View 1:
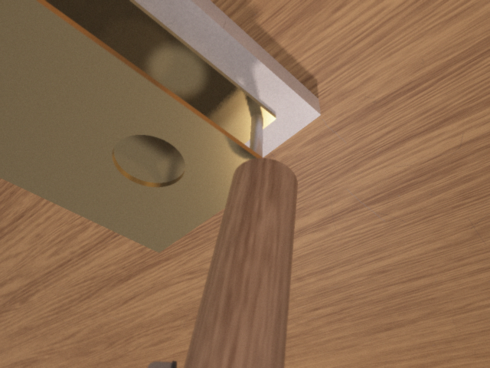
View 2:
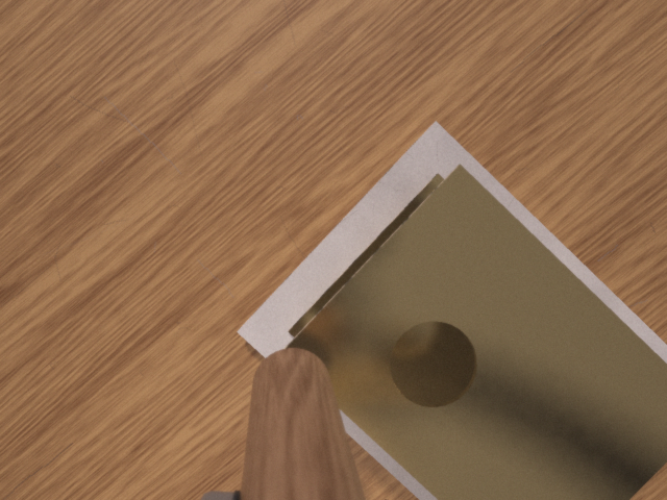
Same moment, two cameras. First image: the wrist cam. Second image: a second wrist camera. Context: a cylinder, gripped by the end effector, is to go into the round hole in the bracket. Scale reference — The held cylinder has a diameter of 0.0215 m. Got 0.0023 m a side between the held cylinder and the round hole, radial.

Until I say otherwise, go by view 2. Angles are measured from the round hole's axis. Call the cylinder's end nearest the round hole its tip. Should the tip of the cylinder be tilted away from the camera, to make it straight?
Yes

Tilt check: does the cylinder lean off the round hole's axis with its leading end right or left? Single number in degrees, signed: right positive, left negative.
-5
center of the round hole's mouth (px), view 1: x=149, y=162
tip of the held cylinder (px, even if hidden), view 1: x=265, y=179
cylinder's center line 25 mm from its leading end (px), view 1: x=255, y=238
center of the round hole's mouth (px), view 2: x=433, y=364
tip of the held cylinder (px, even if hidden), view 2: x=291, y=382
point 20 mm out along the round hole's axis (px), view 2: x=449, y=385
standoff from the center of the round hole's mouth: 9.1 mm
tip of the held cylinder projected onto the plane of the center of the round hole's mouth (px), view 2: x=293, y=373
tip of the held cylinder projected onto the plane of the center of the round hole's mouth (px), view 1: x=265, y=160
